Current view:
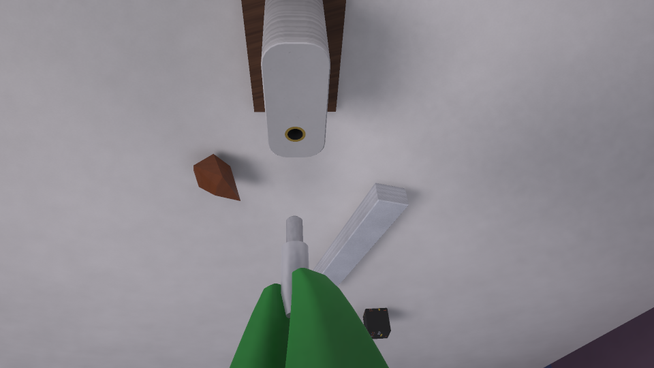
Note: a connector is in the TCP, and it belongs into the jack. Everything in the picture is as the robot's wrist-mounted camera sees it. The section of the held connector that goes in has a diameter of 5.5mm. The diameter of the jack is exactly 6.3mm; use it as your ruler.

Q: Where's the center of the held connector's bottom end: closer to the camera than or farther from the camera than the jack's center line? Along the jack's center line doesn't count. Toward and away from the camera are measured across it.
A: closer

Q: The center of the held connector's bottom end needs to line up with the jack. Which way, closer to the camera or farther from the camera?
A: farther

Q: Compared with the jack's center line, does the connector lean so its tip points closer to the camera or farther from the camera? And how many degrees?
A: 0°

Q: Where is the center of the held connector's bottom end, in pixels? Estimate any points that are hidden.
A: [294, 218]

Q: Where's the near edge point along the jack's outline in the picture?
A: [295, 128]

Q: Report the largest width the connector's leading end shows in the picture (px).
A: 11

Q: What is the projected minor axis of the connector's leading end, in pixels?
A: 6

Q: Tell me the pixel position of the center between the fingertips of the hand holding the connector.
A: [294, 281]

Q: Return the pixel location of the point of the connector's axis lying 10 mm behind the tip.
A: [294, 244]

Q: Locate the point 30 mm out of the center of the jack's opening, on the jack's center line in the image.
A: [296, 192]

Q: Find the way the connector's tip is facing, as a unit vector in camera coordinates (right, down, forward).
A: [-0.07, -0.77, 0.63]

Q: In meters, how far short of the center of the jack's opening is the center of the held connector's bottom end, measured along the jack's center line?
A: 0.0418 m

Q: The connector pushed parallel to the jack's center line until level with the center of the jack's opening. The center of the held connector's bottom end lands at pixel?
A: [292, 132]
